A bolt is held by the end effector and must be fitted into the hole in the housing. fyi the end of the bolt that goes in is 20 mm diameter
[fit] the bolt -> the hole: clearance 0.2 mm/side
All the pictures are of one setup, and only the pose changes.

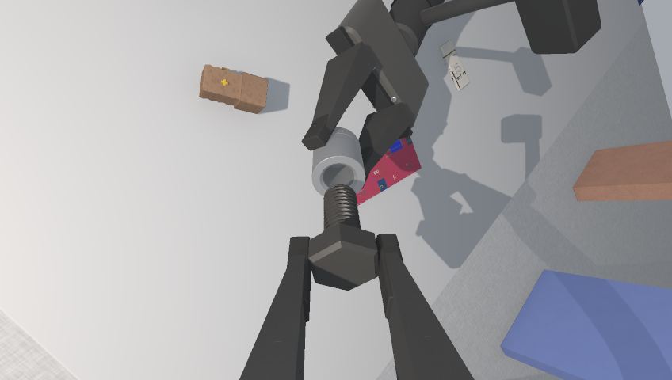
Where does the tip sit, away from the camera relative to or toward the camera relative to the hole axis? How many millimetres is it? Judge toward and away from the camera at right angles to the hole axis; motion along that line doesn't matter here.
0.0 mm

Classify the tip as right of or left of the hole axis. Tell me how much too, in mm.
0.0 mm

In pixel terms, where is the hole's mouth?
(338, 179)

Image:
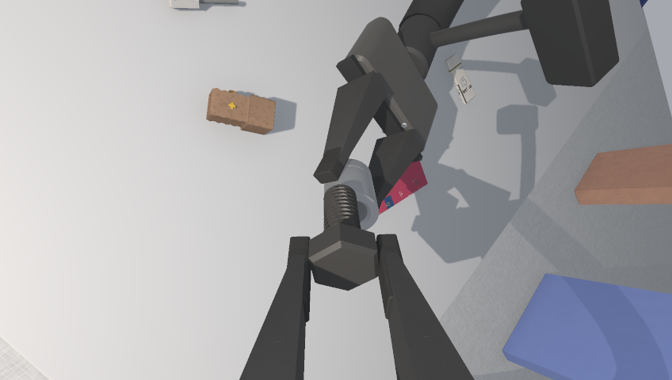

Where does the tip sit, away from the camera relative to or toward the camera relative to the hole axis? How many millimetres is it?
Toward, 16.8 mm

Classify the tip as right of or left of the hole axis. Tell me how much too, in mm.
Left, 6.2 mm

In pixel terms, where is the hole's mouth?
(351, 215)

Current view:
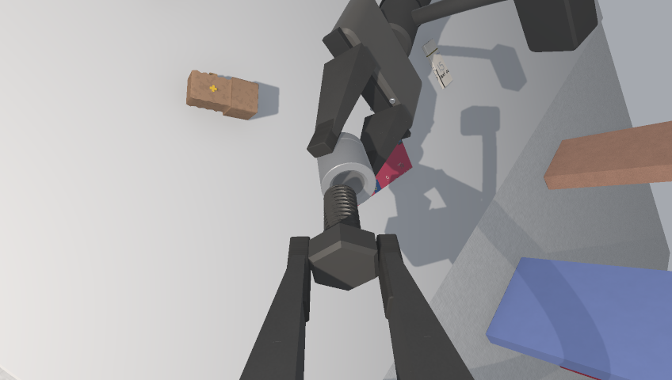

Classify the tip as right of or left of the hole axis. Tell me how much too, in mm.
Left, 6.7 mm

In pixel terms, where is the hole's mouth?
(348, 186)

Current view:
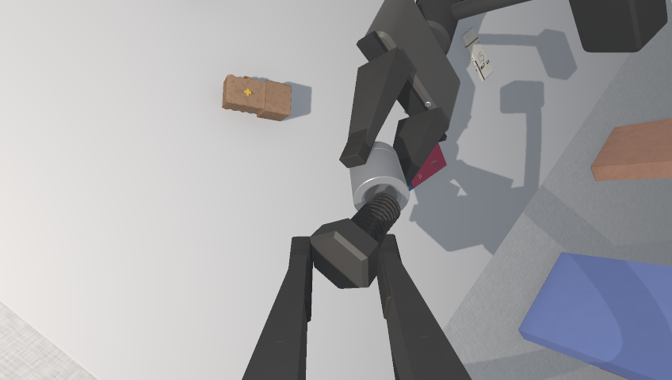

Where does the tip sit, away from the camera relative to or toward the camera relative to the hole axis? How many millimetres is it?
Toward, 1.5 mm

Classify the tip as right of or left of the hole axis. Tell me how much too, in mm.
Right, 1.4 mm

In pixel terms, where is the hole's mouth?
(381, 199)
